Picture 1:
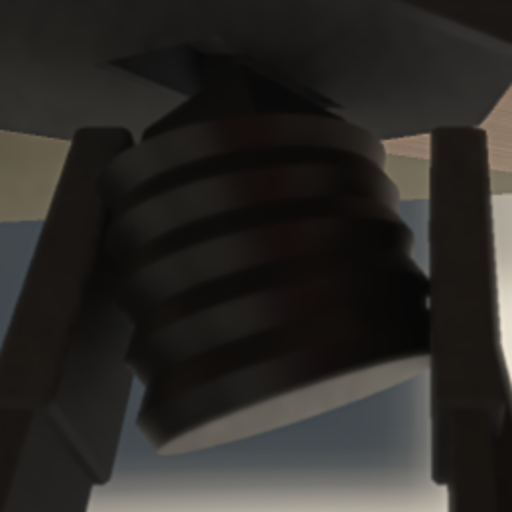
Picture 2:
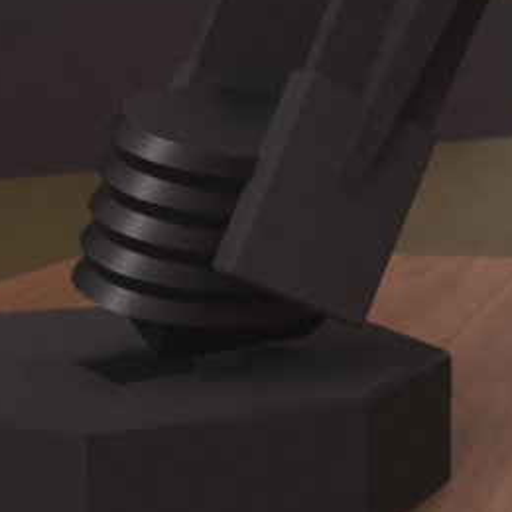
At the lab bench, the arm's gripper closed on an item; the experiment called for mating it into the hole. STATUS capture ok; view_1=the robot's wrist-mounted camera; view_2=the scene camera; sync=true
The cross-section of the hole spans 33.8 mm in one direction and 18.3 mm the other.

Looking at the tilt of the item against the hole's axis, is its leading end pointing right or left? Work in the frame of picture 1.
Left
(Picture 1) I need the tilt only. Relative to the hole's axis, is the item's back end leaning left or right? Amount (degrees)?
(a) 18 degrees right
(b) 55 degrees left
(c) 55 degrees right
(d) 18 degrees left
a
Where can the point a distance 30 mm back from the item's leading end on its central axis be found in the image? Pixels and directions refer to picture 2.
(256, 131)
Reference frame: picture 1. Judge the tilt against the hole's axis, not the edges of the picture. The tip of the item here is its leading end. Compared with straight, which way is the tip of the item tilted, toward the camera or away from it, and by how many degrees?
Away from the camera, 11°
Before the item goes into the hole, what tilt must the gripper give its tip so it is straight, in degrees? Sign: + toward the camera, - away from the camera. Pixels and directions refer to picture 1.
+11°
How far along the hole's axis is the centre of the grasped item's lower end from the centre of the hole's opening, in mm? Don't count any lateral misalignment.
5 mm
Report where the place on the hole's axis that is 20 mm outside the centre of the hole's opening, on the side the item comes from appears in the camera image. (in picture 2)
(174, 219)
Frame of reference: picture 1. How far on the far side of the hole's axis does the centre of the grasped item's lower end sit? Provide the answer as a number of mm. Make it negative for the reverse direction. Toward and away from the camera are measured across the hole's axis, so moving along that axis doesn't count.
-4
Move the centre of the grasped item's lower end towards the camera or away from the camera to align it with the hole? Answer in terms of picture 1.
Away
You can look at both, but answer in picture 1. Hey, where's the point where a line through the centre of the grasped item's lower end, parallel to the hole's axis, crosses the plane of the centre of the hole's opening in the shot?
(246, 77)
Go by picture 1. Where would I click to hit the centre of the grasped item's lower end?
(243, 119)
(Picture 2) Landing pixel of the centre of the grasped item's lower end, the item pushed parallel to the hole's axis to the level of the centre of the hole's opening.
(205, 359)
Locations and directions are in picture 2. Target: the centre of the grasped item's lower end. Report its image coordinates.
(205, 324)
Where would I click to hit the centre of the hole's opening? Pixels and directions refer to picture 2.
(175, 357)
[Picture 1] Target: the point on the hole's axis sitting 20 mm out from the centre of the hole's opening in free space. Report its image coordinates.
(202, 254)
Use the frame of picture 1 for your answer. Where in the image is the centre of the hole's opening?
(218, 82)
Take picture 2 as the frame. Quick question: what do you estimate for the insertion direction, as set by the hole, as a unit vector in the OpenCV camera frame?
[-0.01, 0.99, 0.11]
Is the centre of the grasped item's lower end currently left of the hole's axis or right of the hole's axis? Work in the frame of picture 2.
Right
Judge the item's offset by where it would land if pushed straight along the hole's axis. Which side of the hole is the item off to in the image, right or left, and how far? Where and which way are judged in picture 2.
Right, 4 mm
